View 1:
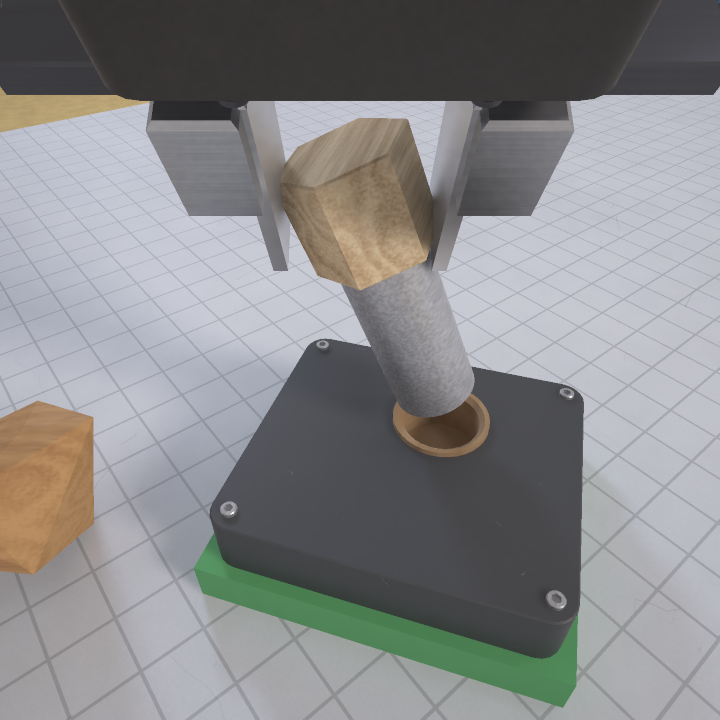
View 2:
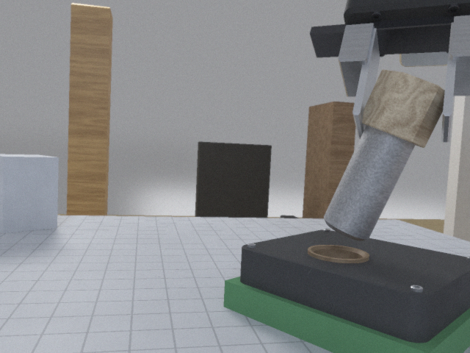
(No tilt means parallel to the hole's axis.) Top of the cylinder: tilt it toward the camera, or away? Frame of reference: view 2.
Away
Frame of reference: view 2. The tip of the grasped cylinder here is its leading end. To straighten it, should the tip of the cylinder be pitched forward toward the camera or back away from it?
The tip should be pitched forward toward the camera.
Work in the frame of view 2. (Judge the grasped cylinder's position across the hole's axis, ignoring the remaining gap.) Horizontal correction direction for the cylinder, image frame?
left
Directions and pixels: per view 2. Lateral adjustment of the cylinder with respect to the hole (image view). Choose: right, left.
Left
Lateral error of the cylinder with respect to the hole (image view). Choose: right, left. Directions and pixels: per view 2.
Right
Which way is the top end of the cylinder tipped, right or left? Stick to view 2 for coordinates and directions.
It's tipped right.
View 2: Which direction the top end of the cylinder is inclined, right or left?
It is inclined to the right.
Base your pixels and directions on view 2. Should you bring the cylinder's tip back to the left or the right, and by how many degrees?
The right, 21°
